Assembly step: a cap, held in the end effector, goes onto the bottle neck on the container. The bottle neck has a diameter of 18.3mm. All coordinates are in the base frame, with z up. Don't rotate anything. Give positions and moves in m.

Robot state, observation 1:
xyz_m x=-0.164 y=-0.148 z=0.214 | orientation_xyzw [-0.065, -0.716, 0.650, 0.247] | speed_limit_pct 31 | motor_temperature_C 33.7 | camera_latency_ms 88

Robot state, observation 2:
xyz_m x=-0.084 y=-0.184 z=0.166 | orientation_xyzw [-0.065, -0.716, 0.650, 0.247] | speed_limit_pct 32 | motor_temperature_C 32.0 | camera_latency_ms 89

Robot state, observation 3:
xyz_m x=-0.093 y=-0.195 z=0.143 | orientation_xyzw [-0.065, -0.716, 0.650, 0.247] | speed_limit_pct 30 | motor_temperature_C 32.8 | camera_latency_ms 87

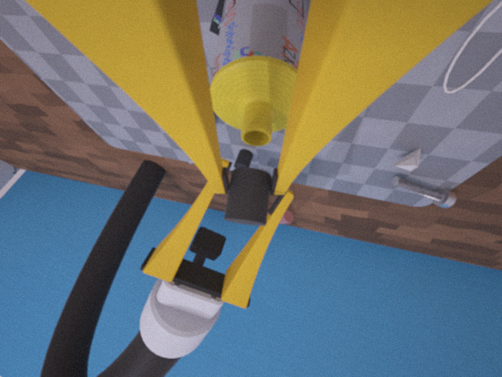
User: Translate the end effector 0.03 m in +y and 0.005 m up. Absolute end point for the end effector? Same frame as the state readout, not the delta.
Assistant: x=-0.093 y=-0.165 z=0.148
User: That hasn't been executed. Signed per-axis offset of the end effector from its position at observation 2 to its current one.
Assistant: x=-0.009 y=-0.011 z=-0.023
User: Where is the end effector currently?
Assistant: x=-0.093 y=-0.195 z=0.143
